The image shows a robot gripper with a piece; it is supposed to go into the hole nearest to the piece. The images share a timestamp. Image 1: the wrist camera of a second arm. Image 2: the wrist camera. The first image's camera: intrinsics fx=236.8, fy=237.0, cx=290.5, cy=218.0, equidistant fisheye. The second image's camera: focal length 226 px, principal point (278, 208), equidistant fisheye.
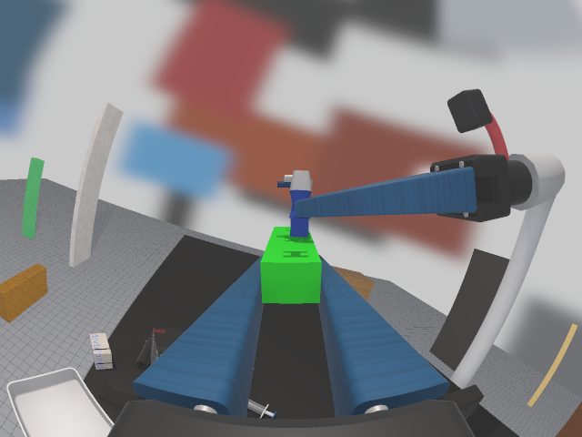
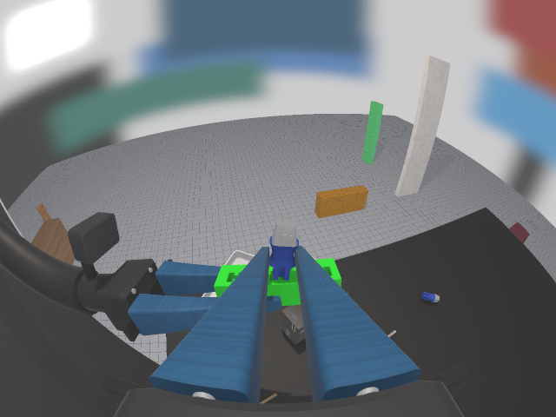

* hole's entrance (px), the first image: (294, 238)
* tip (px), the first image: (298, 236)
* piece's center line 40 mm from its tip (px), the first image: (300, 177)
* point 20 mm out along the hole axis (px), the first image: (294, 208)
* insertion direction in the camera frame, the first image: [0.00, 0.99, 0.14]
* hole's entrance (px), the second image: (278, 274)
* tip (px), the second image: (280, 275)
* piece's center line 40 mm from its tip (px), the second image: (285, 227)
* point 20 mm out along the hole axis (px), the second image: (276, 252)
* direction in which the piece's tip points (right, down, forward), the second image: [-0.08, 0.93, 0.37]
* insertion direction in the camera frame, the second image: [0.08, 0.94, 0.33]
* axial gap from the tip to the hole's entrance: 0.1 cm
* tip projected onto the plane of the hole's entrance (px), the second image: (280, 276)
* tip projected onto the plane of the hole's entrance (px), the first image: (298, 238)
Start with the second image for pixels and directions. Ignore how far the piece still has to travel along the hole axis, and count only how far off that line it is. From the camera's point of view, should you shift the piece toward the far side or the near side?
The far side
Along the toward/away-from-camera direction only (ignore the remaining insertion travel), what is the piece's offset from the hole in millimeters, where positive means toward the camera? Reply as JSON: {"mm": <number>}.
{"mm": 3}
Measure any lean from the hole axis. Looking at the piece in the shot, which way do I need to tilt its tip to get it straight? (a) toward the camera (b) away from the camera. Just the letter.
a
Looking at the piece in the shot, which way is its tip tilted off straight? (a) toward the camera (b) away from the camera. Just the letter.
b
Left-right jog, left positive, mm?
1 mm
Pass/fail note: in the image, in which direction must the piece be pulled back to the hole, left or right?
Left
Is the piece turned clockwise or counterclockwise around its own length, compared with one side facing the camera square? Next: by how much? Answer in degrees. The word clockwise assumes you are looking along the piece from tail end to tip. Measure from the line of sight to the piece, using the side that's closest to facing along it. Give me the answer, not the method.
counterclockwise, 4°
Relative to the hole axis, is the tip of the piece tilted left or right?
left
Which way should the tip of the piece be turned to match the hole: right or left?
Right
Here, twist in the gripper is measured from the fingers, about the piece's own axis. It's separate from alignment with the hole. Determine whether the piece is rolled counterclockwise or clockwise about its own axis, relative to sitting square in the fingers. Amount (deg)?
0°
